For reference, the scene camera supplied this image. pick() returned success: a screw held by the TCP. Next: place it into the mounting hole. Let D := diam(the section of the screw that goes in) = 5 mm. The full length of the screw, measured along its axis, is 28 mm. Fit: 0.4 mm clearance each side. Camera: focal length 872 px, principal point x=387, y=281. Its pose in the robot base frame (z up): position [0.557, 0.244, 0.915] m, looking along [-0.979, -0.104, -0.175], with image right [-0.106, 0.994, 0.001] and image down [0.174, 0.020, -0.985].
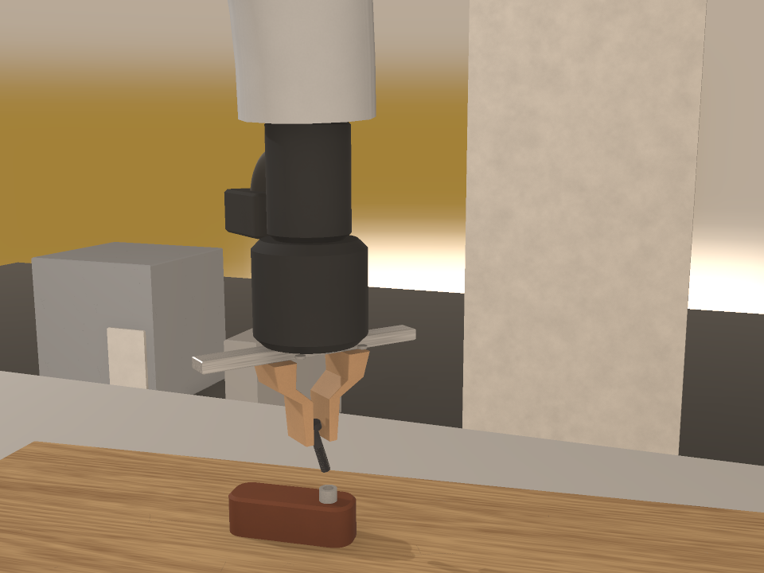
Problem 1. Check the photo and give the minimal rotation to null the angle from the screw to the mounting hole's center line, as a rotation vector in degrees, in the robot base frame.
[-13, -11, 0]
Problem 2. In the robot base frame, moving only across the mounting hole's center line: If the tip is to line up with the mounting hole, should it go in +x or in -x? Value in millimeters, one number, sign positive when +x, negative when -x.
-0.1
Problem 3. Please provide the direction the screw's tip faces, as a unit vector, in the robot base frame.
[-0.20, 0.22, -0.95]
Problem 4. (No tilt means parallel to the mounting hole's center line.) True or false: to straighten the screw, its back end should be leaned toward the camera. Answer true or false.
false
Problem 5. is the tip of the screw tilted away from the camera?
yes
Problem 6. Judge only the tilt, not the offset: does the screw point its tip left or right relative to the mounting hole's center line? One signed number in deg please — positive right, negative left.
15
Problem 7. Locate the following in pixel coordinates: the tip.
x=325, y=470
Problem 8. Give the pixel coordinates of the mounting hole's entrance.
x=328, y=488
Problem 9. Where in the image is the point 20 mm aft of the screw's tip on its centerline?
x=315, y=436
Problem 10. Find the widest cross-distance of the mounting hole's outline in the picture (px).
11 px
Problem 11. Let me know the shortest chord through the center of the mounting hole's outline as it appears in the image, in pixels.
5 px
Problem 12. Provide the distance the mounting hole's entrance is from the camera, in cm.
46.3 cm
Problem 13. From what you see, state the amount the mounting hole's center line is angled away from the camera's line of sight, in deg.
67°
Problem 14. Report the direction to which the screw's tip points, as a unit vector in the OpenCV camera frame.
[0.24, 0.91, 0.34]
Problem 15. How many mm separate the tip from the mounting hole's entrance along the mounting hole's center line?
9.9 mm
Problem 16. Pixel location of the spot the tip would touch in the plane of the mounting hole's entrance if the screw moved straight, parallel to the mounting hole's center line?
x=326, y=488
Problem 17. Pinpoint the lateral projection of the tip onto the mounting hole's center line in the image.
x=327, y=470
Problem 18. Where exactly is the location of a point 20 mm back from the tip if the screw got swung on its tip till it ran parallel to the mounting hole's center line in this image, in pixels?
x=325, y=432
